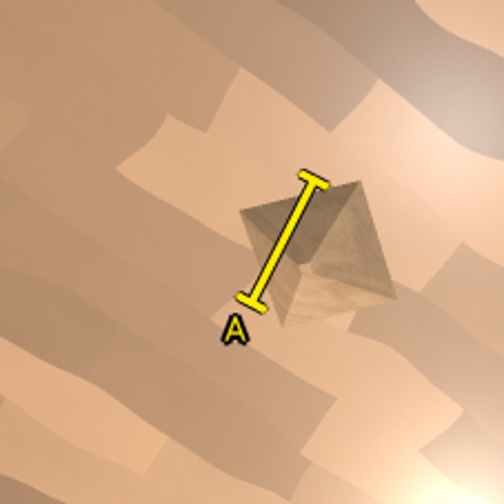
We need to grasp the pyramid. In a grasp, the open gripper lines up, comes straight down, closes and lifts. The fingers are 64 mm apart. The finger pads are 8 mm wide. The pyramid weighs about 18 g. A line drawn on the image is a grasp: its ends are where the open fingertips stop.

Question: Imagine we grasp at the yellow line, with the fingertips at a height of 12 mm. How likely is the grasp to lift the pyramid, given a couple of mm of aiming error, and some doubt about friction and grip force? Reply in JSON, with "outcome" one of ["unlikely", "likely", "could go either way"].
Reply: {"outcome": "unlikely"}
